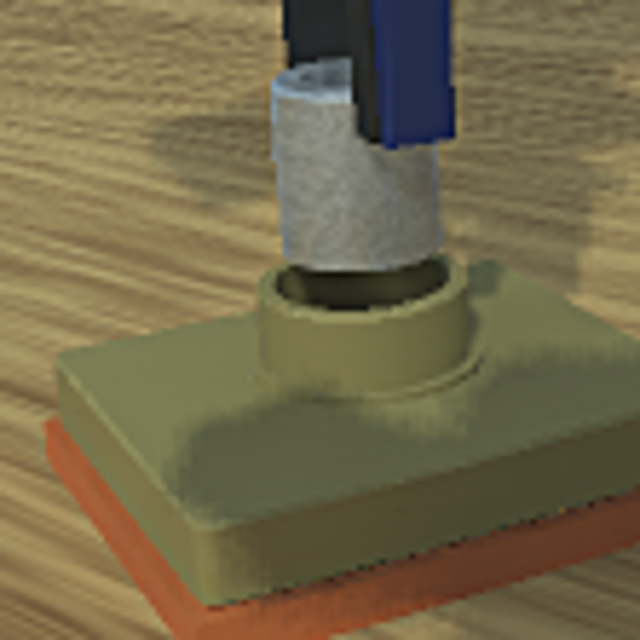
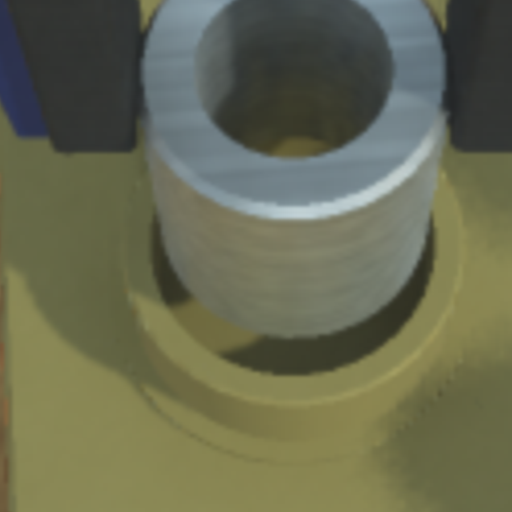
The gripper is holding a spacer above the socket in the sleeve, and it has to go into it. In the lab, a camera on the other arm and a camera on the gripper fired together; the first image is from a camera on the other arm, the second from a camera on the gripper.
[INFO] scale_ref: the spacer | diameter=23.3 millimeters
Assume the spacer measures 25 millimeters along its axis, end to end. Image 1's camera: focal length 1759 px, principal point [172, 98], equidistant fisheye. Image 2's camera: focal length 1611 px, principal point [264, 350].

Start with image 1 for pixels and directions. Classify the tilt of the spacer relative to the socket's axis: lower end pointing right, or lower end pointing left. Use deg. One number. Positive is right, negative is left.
0.0
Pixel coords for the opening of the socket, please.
[361, 278]
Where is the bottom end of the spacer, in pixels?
[362, 244]
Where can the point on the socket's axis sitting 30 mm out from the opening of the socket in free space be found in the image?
[348, 77]
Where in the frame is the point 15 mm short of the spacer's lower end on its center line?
[356, 144]
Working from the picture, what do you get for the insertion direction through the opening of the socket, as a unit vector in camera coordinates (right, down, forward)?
[0.09, 0.97, 0.23]
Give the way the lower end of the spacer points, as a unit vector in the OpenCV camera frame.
[0.09, 0.97, 0.23]
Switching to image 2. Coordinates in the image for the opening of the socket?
[292, 240]
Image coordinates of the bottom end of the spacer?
[293, 212]
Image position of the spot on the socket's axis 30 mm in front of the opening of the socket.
[291, 75]
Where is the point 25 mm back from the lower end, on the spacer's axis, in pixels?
[293, 69]
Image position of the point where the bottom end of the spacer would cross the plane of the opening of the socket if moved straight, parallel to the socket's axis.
[293, 236]
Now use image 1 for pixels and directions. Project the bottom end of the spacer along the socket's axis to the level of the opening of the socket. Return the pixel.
[364, 278]
